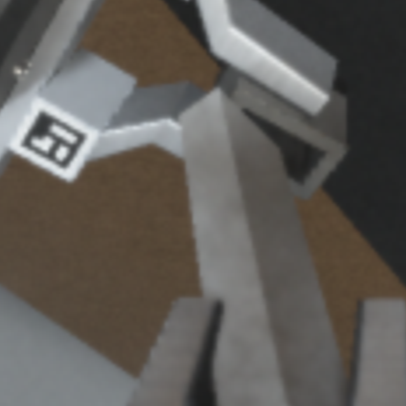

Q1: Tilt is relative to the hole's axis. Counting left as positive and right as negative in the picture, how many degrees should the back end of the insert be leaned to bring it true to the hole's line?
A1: 13°
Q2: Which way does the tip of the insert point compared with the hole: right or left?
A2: Left
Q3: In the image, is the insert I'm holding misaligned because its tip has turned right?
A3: No
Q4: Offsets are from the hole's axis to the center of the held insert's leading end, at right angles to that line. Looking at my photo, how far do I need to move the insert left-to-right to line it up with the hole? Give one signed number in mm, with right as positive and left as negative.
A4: +10.5 mm
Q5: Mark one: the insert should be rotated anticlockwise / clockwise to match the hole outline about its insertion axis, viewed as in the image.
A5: anticlockwise
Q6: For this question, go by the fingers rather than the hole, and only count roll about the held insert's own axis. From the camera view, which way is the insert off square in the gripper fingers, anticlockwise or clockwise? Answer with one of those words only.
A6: anticlockwise
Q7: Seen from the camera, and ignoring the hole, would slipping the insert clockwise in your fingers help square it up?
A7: Yes
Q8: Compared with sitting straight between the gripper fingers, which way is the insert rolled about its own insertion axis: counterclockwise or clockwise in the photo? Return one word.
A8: counterclockwise
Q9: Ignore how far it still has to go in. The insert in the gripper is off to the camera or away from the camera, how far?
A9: To the camera, 4.8 mm.
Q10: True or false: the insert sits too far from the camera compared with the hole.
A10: False
